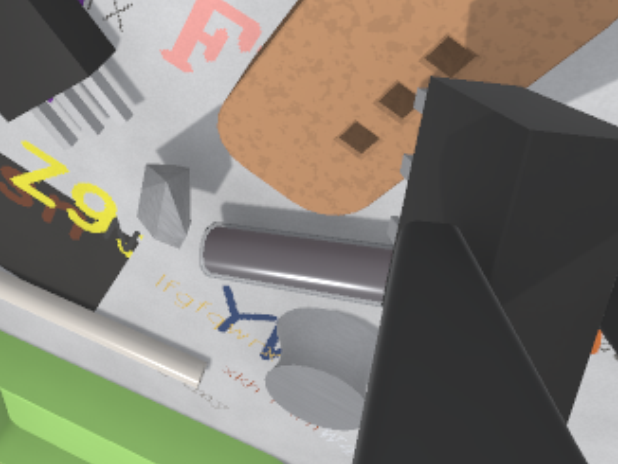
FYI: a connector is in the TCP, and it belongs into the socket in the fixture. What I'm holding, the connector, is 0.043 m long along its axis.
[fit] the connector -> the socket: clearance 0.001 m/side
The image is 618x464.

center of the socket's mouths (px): (400, 103)
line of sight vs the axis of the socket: 34 degrees
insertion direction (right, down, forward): [0.37, -0.56, 0.74]
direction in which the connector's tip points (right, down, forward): [0.00, -0.26, 0.97]
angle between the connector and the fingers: 13 degrees
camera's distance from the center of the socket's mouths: 10.6 cm
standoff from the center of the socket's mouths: 6 mm
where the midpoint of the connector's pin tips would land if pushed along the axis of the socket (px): (415, 143)
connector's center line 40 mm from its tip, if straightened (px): (375, 365)
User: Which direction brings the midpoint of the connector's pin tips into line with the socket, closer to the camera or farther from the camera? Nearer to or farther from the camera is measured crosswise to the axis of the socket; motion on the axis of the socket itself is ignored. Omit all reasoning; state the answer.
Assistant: closer
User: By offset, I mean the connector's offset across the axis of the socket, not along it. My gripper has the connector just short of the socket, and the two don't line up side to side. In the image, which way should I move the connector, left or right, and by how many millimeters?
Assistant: Left, 4 mm
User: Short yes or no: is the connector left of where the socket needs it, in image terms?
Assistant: No
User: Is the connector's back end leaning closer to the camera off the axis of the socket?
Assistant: yes
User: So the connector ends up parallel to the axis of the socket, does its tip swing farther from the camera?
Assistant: no
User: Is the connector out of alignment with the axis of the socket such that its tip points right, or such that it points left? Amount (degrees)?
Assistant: left, 21 degrees
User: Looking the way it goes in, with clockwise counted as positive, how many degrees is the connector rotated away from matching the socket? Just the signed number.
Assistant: -27
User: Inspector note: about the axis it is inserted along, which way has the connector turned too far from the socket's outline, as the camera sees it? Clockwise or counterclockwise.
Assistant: counterclockwise
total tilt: 30 degrees
